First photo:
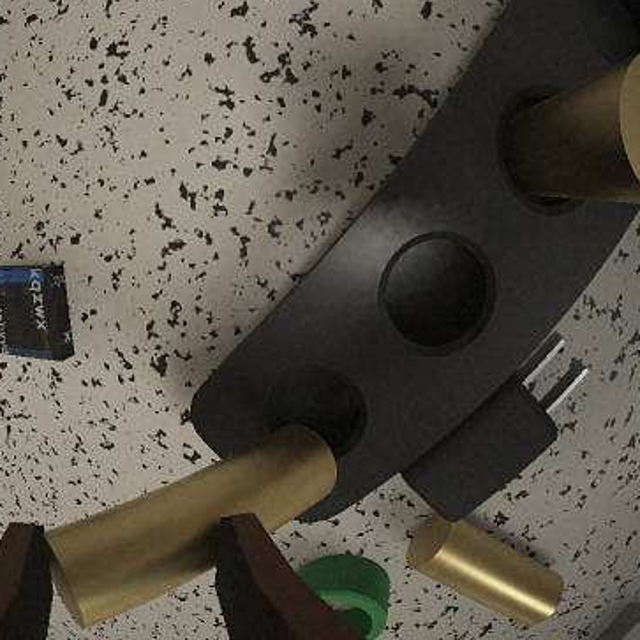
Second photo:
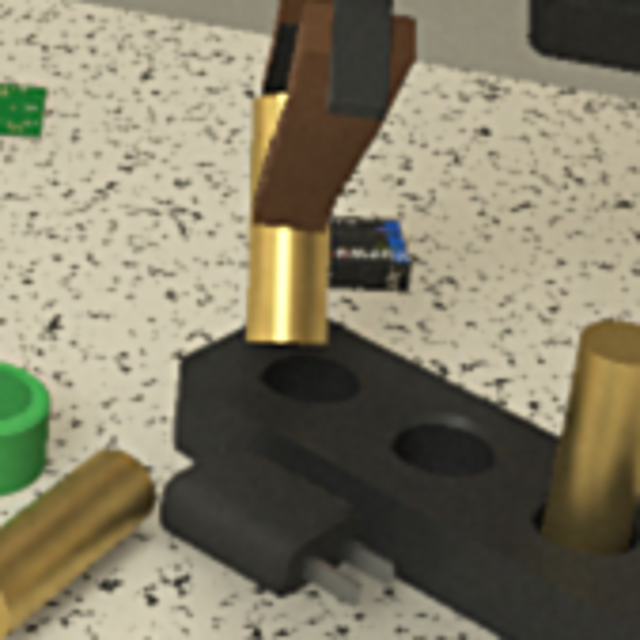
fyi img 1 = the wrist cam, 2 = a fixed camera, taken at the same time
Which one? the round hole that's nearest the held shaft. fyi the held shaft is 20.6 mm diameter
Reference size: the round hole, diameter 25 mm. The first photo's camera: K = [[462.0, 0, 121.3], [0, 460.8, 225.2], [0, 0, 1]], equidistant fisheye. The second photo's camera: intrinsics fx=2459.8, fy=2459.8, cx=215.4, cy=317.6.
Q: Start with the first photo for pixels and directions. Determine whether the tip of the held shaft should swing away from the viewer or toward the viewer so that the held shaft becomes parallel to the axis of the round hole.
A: Away
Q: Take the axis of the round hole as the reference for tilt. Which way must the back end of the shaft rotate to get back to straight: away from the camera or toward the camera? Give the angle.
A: Toward the camera, 9°
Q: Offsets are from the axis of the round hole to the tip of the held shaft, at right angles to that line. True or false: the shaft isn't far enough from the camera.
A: False
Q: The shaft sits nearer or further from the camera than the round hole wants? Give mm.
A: Further, 8 mm.
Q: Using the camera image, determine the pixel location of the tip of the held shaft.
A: (303, 461)
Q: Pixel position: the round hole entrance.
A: (310, 418)
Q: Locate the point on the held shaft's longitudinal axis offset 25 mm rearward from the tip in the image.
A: (223, 509)
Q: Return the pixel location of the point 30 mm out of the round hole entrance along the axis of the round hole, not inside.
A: (287, 486)
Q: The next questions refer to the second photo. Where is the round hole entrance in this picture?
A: (312, 373)
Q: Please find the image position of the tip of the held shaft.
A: (286, 343)
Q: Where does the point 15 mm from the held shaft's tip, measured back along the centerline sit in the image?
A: (287, 284)
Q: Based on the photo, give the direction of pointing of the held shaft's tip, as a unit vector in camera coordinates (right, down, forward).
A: [-0.03, 1.00, -0.05]
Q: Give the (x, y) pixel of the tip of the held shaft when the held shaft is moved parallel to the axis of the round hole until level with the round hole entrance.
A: (282, 372)
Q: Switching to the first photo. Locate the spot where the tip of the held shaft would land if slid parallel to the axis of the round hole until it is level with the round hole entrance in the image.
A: (308, 444)
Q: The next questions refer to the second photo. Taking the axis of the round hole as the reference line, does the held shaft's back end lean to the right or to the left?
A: Left
